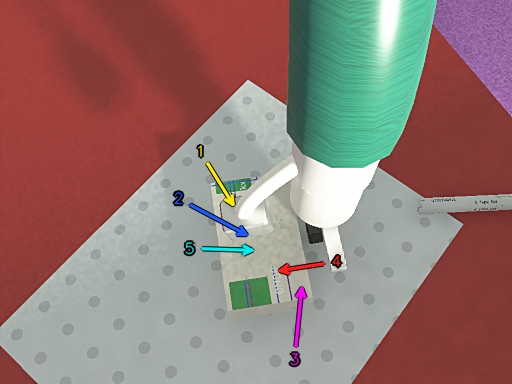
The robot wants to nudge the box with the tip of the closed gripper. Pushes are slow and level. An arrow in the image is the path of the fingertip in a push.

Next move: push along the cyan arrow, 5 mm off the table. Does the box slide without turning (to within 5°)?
Yes.
